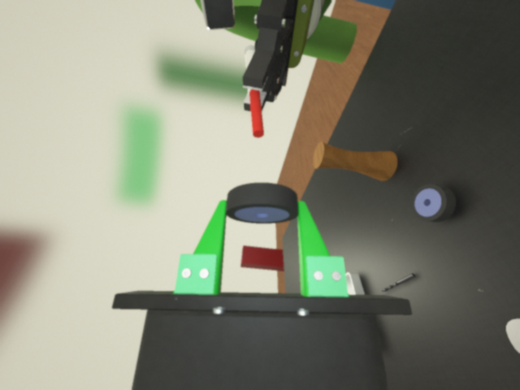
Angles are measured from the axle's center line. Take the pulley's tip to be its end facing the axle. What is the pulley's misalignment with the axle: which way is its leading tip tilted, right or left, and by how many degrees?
Right, 5 degrees
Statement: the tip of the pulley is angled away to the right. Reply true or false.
true
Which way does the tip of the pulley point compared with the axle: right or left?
Right
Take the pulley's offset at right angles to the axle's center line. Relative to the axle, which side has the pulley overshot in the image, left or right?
Left
